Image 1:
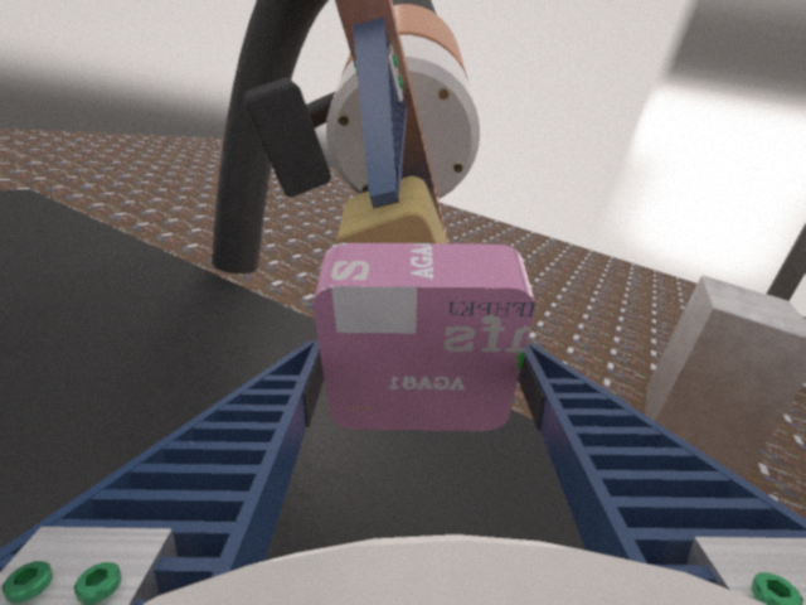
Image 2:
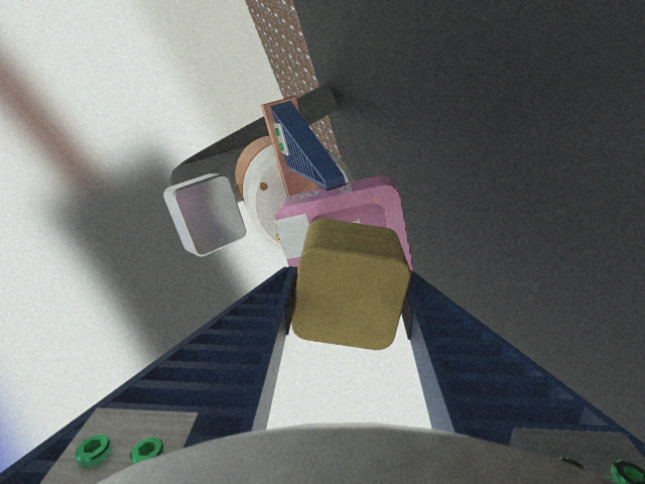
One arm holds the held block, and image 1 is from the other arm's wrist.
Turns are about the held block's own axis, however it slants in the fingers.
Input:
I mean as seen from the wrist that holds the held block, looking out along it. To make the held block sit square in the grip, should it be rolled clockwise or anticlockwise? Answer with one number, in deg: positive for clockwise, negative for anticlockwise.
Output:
-7
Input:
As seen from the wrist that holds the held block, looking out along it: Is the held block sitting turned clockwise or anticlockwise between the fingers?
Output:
Clockwise
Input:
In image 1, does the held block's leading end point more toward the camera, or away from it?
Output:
Toward
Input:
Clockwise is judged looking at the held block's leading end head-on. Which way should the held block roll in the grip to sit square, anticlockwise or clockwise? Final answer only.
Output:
Clockwise
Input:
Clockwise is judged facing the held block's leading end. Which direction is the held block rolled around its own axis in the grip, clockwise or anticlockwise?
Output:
Anticlockwise
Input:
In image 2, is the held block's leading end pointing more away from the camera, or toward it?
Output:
Away
